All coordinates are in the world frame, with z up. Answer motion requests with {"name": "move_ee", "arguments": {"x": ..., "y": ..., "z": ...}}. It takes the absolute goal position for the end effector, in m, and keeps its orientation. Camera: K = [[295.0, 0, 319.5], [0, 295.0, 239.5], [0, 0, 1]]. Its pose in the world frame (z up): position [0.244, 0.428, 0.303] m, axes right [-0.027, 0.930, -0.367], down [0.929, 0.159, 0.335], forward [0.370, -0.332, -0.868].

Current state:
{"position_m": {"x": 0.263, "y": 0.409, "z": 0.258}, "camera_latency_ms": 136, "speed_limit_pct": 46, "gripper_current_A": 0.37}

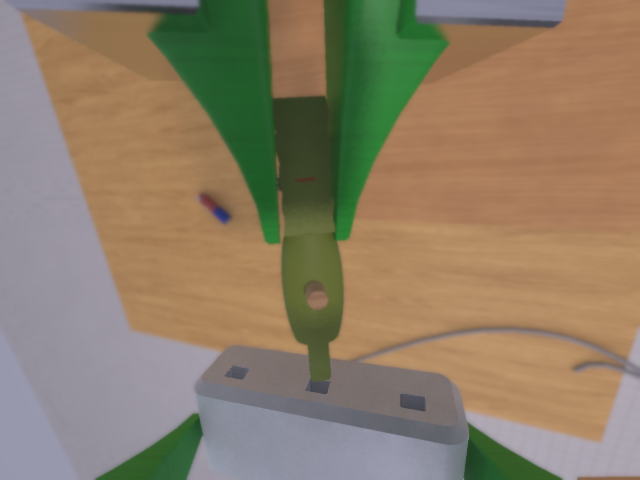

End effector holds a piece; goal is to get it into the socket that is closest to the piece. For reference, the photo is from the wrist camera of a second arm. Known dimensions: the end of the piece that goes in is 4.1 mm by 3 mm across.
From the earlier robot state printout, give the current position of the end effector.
{"x": 0.263, "y": 0.409, "z": 0.258}
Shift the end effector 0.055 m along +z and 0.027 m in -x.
{"name": "move_ee", "arguments": {"x": 0.236, "y": 0.409, "z": 0.313}}
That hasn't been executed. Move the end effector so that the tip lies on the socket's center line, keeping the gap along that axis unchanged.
{"name": "move_ee", "arguments": {"x": 0.263, "y": 0.408, "z": 0.257}}
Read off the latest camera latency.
136 ms
